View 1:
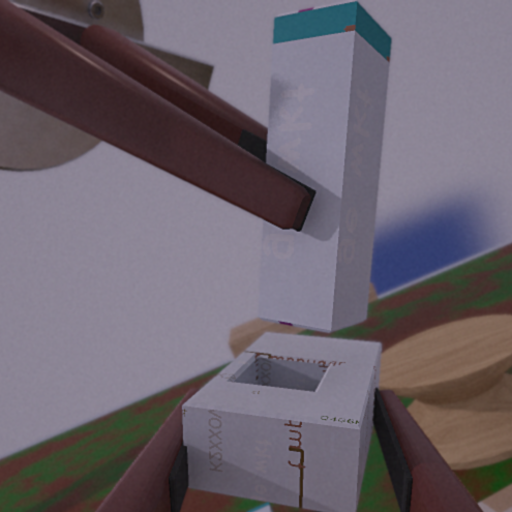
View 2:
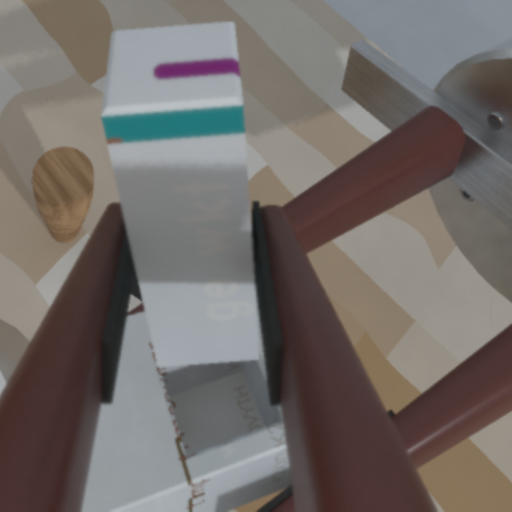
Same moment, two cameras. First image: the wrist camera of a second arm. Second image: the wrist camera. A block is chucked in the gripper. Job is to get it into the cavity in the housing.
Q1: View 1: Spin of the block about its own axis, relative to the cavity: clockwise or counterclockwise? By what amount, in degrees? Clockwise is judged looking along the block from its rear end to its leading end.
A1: clockwise, 17 degrees

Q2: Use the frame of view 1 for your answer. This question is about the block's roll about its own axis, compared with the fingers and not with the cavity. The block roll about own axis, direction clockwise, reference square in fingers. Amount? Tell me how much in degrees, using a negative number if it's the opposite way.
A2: -2

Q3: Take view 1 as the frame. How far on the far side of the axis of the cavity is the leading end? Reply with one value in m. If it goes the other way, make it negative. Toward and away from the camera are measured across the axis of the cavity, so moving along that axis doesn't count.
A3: -0.0016

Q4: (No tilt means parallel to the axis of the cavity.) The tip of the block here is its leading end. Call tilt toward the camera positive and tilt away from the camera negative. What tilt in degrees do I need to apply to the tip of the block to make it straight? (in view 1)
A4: -4°

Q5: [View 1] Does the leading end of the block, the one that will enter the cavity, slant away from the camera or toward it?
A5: toward

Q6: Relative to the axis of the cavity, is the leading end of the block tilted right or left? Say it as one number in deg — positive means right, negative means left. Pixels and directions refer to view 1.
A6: -2

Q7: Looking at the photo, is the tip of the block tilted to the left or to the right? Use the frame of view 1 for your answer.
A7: To the left.
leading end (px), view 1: [313, 321]
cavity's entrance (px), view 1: [283, 370]
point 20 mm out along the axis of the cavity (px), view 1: [285, 279]
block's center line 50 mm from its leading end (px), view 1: [332, 64]
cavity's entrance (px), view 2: [218, 387]
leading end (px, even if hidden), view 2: [207, 319]
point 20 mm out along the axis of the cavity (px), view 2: [219, 323]
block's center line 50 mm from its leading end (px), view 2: [177, 104]
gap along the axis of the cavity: 0.0115 m
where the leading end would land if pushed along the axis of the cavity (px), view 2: [206, 355]
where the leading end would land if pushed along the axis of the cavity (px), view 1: [311, 373]
